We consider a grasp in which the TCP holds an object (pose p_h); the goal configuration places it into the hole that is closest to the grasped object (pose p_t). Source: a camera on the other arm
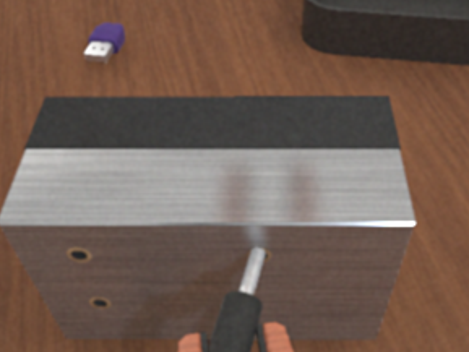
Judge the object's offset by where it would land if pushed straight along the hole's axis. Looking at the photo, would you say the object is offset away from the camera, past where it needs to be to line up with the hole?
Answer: No
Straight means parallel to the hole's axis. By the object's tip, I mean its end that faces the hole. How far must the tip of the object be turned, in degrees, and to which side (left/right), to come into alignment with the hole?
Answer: 12.7 degrees, left
